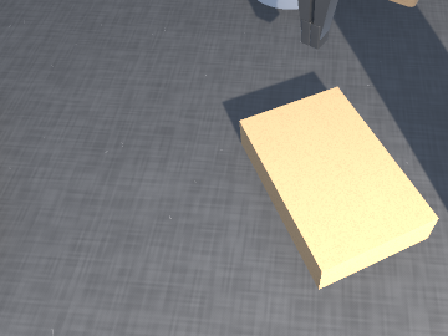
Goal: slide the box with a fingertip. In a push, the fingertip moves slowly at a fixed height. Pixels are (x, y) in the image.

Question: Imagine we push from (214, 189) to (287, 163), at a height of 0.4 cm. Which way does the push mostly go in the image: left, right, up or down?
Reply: right

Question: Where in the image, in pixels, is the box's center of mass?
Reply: (329, 176)

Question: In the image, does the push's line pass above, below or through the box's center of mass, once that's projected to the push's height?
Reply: Above it

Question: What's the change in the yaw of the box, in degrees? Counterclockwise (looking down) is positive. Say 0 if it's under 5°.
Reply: -17
